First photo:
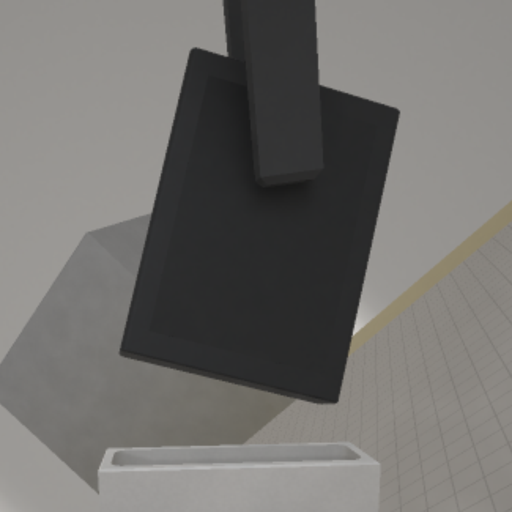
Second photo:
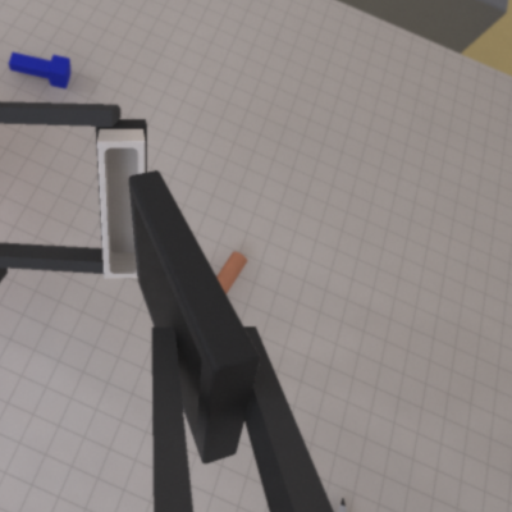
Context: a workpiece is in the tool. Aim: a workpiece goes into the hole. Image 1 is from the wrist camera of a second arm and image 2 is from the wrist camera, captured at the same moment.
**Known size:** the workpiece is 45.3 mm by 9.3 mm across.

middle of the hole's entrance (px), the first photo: [233, 454]
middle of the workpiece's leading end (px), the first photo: [226, 379]
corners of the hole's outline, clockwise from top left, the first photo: [115, 450], [344, 444], [365, 459], [110, 466]
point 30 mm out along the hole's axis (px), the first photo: [232, 297]
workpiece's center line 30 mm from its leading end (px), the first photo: [258, 239]
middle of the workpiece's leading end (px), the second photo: [147, 232]
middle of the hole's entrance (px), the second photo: [123, 215]
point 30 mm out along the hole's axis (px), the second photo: [123, 258]
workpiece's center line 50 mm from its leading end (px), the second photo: [205, 369]
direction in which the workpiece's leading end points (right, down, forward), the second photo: [-0.27, -0.65, 0.71]
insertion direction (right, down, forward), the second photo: [-0.06, -0.46, 0.89]
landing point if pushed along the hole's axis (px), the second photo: [145, 214]
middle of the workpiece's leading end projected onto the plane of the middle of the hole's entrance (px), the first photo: [227, 444]

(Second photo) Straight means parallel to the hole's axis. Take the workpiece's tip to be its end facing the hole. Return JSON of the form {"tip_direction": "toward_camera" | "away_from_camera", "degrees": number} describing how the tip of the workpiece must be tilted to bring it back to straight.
{"tip_direction": "away_from_camera", "degrees": 15}

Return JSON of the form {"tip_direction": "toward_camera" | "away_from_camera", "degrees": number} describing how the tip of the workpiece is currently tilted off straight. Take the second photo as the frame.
{"tip_direction": "toward_camera", "degrees": 15}

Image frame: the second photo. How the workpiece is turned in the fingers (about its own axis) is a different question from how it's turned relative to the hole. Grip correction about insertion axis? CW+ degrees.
+2°

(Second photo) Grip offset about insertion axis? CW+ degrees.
-2°

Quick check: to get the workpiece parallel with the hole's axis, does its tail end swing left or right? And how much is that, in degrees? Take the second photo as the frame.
left, 12 degrees

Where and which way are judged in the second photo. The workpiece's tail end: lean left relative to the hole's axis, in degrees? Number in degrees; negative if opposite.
-12

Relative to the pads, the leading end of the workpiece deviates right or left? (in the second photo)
left

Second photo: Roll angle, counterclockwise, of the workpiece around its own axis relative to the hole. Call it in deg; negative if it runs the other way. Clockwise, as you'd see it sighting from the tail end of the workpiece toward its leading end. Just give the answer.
5

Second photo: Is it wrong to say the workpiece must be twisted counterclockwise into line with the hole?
Yes

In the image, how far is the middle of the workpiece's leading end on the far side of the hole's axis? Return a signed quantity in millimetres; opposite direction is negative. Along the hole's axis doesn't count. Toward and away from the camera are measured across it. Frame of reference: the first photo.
7.6

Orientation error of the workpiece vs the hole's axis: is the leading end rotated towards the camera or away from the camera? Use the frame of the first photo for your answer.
towards

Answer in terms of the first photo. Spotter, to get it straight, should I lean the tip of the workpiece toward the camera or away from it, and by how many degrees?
Away from the camera, 15°
